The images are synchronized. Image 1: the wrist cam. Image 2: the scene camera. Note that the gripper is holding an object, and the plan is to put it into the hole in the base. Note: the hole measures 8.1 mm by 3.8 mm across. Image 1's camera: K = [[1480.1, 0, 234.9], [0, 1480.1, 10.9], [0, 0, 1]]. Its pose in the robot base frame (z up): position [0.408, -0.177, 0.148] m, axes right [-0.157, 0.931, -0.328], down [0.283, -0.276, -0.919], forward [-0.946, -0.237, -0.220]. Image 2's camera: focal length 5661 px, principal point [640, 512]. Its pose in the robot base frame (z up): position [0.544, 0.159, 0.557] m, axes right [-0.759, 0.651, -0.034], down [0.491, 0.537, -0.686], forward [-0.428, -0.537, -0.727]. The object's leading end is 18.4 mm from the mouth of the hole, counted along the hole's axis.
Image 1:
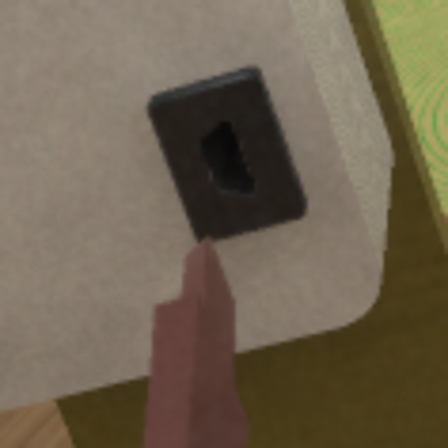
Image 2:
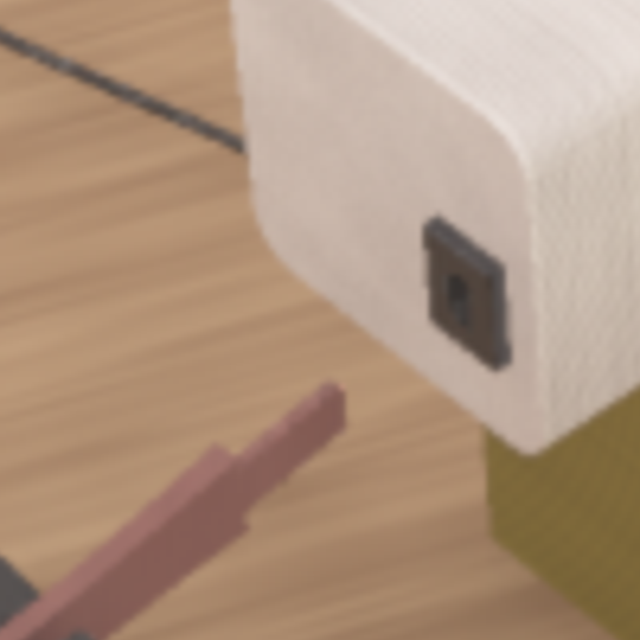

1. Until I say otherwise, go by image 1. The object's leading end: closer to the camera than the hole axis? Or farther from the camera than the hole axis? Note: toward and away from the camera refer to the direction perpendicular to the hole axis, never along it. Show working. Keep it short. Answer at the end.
Image 1: tip at [208, 274], hole at [225, 161]
Image 2: tip at [336, 400], hole at [458, 299]
Let g be the gap along the axis, d the offset away from image 1's camera, and s the offset to the right in image 1
s ≈ 2.1 mm
In image 1 it looks 10.1 mm out along the axis: 0.4 g + 0.92 d - 0.02 s = 10.1
In image 2 it looks 17.9 mm out along the axis: 0.9 g + 0.44 d - 0.01 s = 17.9
Solving: g = 18.4 mm, d = 3.0 mm
So: farther
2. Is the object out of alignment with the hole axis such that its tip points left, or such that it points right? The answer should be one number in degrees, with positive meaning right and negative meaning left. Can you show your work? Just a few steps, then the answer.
Tip at [208, 274]
20 mm back along its center line: [200, 381]
If it were straight, that would be at [169, 389]
The difference has a component of 27.1 px right
At about 12.93 px/mm, that's 27.1 / 12.93 = 2.1 mm
Its rear end leans asin(2.1 / 20) = 6° that way, so its tip points left
So: -6
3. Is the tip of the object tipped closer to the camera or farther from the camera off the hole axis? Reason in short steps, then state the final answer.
If it were straight, the object would be seen about 28° from end-on
It's seen about 24° from end-on
Its rear end leans 28 - 24 = 4° closer to the camera, so its tip points farther from the camera
So: farther
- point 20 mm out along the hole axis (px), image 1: [193, 245]
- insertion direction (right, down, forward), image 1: [0.13, -0.28, 0.95]
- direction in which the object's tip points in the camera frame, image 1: [0.01, -0.24, 0.97]
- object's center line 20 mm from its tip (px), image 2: [216, 500]
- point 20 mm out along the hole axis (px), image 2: [324, 385]
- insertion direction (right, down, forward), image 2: [0.74, -0.50, 0.44]
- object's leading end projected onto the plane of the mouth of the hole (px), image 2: [458, 321]
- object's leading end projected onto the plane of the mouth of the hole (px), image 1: [235, 194]
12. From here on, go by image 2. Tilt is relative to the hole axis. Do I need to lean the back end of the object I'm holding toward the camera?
No.
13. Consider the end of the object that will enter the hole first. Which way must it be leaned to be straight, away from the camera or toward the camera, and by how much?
Toward the camera, 5°
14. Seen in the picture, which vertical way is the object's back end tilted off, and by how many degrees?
Down, 6°
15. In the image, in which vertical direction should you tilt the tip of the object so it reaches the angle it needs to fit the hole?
Down
